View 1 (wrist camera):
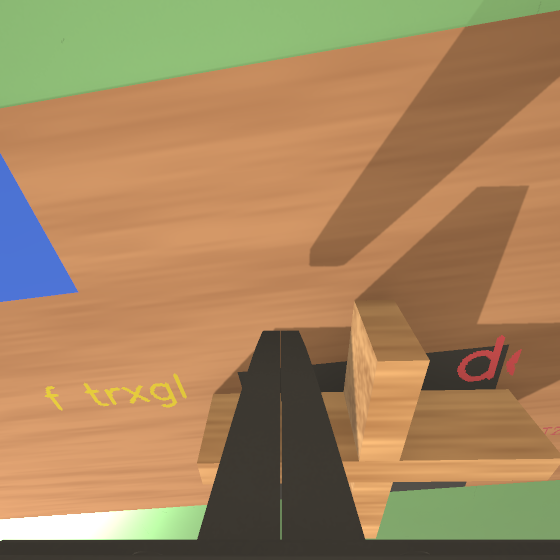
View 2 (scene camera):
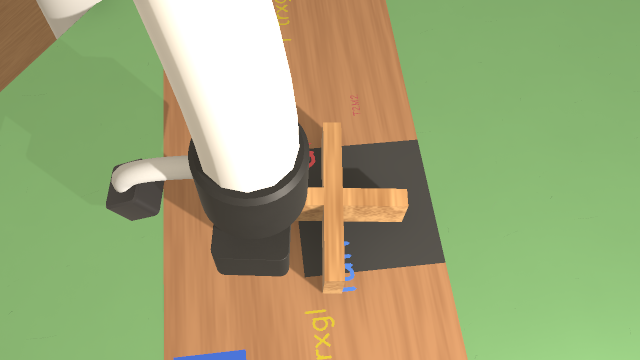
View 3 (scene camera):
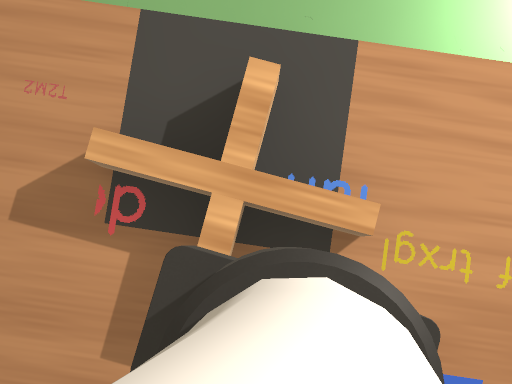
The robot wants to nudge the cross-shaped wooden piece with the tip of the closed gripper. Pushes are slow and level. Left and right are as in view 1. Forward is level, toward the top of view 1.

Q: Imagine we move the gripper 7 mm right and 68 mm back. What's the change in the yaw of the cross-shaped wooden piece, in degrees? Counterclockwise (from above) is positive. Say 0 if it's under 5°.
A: 18

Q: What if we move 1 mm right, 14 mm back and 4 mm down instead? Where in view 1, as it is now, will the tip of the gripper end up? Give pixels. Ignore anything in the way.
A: [282, 357]

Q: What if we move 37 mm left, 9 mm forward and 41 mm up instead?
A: [103, 429]
